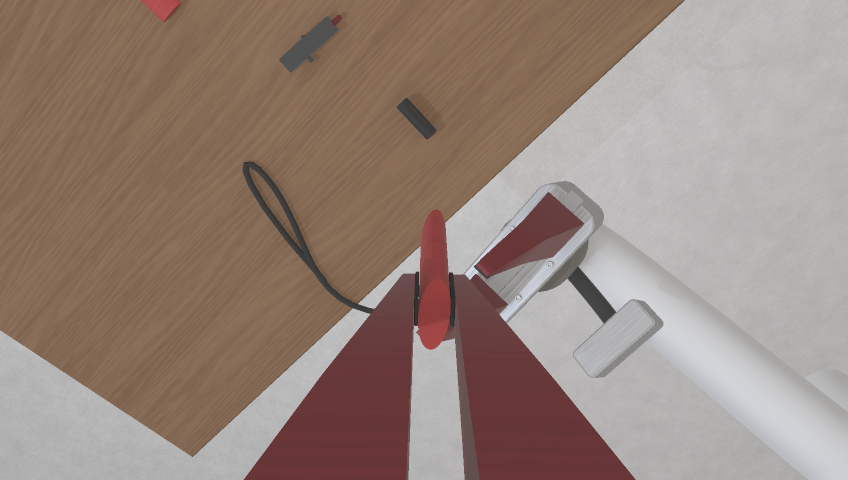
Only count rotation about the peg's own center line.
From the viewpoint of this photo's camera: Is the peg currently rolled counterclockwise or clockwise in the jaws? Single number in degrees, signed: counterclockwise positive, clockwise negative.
-4

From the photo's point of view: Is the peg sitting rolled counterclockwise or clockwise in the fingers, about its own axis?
Clockwise

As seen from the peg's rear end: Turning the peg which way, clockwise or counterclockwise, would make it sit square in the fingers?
Counterclockwise

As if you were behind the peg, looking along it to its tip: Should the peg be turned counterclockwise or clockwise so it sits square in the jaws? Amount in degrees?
4° counterclockwise
